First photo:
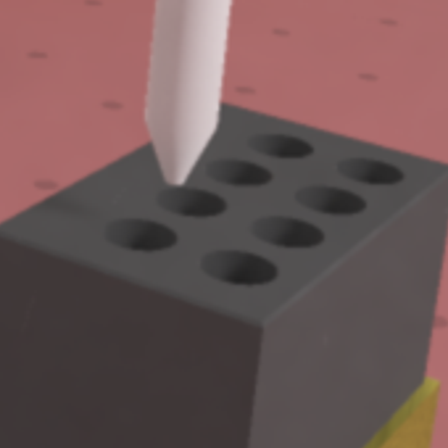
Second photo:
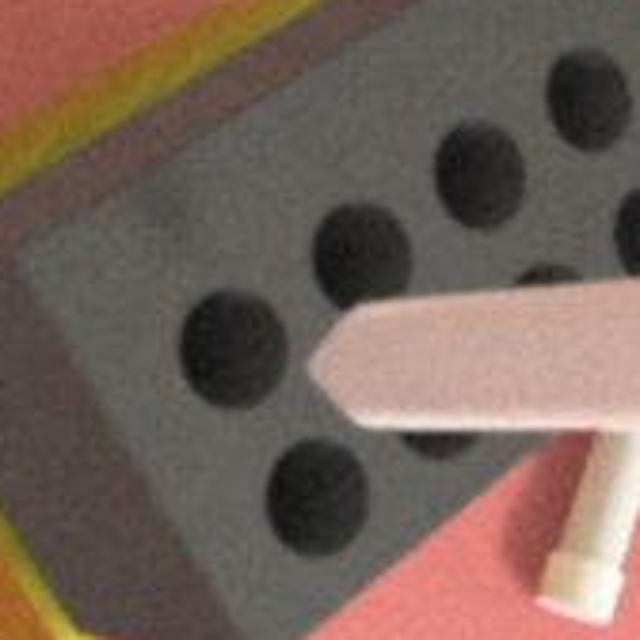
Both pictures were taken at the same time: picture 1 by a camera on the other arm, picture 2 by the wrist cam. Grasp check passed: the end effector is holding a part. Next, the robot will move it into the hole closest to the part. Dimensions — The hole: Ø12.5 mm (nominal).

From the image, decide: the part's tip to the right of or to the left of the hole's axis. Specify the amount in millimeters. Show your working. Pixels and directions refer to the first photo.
Leading end at [174, 181], hole at [139, 234]
Gap along the axis ≈ 9.7 mm
Pushed straight in, it lands at [168, 236]
Its miss has a component of 29.0 px to the right
Scale that way ≈ 6.19 px/mm
Offset = 29.0 / 6.19 = 4.7 mm
Answer: 4.7 mm right
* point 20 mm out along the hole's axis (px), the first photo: [150, 119]
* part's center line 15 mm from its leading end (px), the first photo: [183, 93]
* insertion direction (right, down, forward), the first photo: [-0.07, 0.96, 0.28]
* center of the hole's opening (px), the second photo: [234, 348]
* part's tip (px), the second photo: [321, 367]
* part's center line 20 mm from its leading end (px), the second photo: [438, 362]
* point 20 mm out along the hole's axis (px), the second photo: [339, 342]
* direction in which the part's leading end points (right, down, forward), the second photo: [-0.55, 0.03, 0.84]
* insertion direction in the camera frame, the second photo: [-0.55, 0.03, 0.84]
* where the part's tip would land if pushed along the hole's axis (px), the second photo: [271, 369]
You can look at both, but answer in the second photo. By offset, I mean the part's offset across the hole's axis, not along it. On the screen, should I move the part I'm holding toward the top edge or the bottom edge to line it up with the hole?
top
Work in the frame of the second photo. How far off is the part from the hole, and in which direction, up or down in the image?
2.3 mm down
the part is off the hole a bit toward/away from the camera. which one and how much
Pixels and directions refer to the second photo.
away, 4.1 mm
